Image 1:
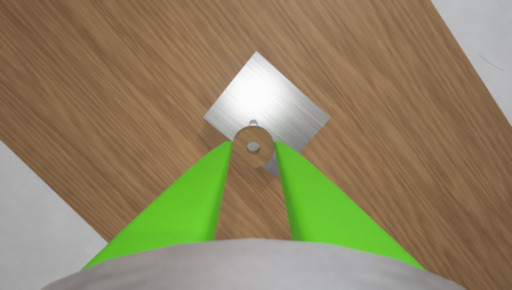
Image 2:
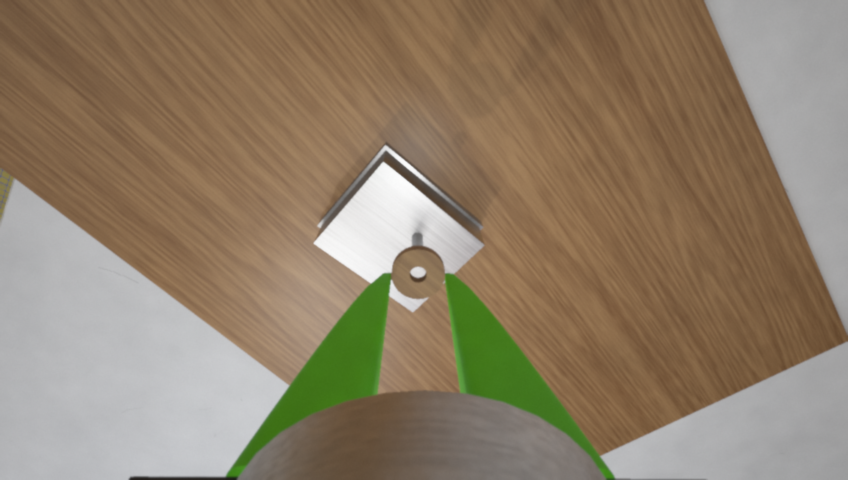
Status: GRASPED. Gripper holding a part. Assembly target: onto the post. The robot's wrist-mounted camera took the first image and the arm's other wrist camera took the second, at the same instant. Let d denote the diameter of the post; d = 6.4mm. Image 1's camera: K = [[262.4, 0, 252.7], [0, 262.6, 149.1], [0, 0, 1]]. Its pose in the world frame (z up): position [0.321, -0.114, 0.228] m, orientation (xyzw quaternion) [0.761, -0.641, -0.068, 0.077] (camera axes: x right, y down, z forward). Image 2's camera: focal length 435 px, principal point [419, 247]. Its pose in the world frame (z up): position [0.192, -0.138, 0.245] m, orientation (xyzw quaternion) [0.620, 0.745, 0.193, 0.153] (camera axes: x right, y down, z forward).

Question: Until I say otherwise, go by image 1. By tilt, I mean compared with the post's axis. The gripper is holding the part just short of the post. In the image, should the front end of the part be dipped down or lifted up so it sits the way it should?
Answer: down
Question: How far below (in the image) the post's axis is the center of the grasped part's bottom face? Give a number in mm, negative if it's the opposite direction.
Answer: 7.5
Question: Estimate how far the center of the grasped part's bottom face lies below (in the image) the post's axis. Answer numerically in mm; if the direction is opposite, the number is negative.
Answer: 7.5
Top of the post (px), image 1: [253, 128]
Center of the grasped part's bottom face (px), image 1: [253, 145]
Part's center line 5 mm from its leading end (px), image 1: [253, 147]
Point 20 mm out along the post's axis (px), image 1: [253, 133]
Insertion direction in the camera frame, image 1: [0.01, -0.20, 0.98]
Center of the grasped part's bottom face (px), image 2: [418, 269]
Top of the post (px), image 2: [417, 266]
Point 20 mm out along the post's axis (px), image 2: [418, 288]
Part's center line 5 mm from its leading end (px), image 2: [418, 274]
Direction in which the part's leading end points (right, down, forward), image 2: [-0.01, -0.34, 0.94]
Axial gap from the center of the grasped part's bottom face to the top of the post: 15.7 mm
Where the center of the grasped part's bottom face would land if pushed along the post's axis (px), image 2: [417, 252]
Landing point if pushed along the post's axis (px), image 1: [253, 140]
